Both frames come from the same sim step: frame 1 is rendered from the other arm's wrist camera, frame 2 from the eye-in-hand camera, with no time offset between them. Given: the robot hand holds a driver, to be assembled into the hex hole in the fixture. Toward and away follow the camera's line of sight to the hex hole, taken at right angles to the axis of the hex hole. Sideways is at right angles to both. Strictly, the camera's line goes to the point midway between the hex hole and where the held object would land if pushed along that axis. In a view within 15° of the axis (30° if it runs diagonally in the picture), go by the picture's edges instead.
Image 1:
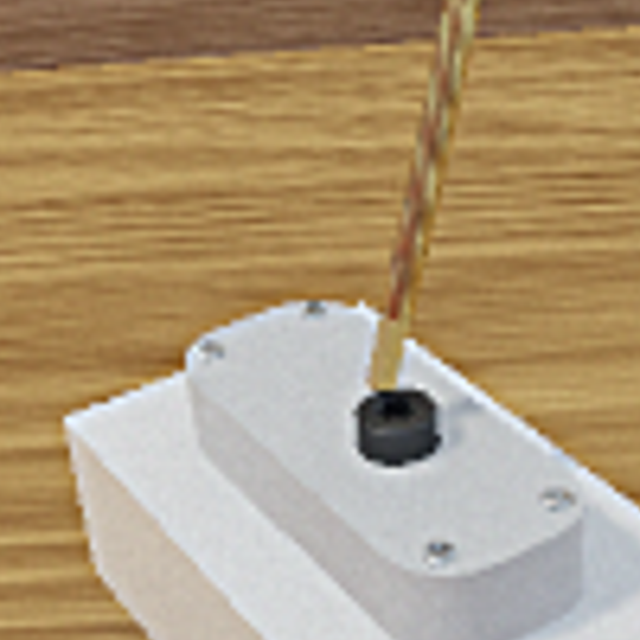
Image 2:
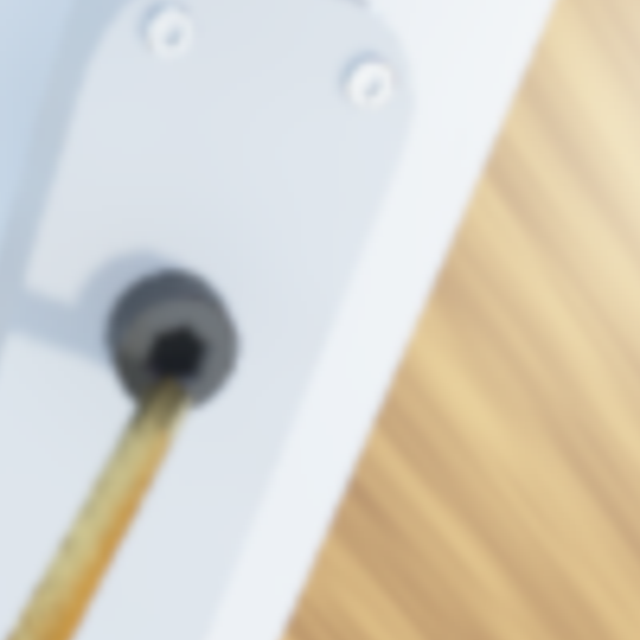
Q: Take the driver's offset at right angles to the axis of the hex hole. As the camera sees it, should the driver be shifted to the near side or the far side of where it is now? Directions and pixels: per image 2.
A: the near side

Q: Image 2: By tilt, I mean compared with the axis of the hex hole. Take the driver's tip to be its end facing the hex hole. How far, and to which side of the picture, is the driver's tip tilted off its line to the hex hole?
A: 19° to the right

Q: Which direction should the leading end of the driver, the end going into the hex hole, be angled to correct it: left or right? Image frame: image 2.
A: left

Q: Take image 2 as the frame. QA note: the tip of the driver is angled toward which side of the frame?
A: Right

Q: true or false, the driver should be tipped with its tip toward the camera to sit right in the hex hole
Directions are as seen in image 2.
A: true

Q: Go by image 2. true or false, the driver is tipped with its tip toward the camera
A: false

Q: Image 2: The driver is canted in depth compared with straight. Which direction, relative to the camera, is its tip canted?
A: Away from the camera

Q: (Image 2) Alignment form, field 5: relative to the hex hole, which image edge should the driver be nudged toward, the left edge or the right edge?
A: Right edge
